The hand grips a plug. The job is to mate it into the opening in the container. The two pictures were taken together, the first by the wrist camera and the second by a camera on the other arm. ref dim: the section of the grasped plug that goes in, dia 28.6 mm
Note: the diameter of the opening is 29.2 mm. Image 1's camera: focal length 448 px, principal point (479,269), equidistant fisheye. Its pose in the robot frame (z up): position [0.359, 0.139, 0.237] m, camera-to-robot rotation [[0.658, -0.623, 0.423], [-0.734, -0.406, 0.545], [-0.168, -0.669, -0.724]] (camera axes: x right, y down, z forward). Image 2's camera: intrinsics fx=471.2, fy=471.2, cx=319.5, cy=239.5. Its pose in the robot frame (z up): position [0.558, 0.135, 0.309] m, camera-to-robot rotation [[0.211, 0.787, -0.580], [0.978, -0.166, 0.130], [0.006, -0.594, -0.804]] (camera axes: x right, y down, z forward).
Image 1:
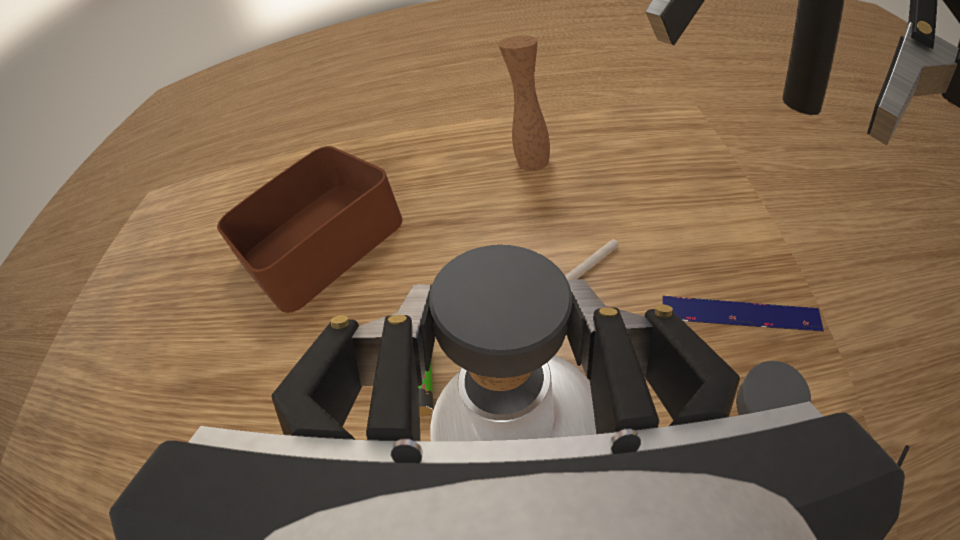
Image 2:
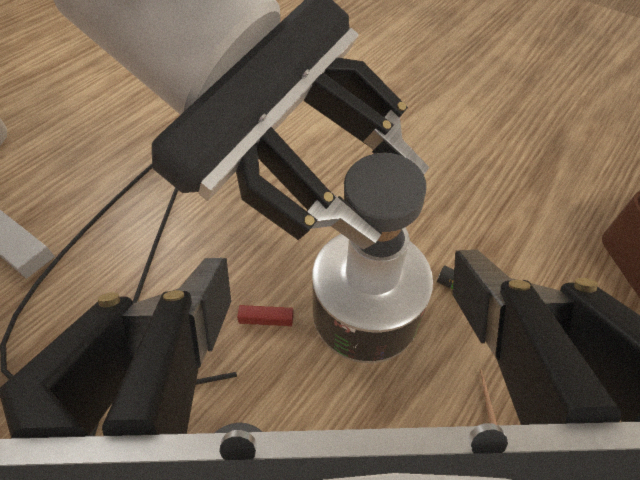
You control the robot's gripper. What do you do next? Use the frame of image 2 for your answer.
Swing the plug's back end 3° right and 7° away from the camera, pivoting on its bottom. Then guide it straight in.
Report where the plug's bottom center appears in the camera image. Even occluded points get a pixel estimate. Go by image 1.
(500,362)
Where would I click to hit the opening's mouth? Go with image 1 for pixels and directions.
(503,378)
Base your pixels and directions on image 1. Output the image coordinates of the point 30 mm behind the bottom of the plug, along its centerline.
(500,308)
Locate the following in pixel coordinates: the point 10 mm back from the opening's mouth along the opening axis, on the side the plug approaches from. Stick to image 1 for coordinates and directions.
(500,364)
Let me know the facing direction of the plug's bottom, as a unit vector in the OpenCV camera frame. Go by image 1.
[0.03, 0.68, 0.73]
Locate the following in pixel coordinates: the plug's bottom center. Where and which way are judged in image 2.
(381,223)
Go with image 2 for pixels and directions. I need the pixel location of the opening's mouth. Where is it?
(379,236)
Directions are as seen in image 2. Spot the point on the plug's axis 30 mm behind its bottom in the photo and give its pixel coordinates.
(384,191)
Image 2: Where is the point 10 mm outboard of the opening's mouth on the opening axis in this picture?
(381,225)
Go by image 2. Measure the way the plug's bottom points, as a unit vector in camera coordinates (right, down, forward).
[0.07, 0.50, 0.87]
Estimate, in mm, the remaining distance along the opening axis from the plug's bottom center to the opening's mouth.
11.9 mm
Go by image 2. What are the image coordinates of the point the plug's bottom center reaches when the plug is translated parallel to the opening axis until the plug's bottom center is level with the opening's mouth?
(379,236)
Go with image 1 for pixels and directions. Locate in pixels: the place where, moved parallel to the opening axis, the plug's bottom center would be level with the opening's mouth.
(504,378)
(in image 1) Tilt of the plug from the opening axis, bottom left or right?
left
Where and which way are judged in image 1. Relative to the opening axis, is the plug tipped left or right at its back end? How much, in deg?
right, 8°
